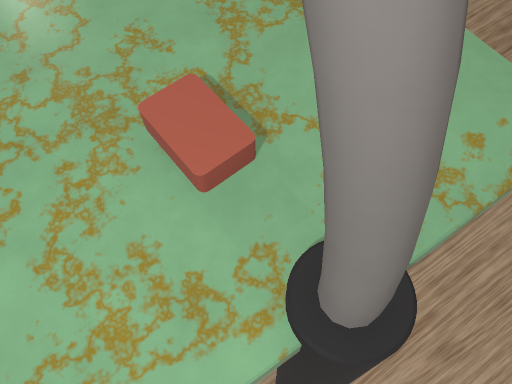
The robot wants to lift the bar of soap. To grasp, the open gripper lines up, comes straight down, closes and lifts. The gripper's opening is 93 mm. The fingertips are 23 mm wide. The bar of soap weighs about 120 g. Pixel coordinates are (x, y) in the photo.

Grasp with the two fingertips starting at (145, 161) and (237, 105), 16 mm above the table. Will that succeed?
Yes
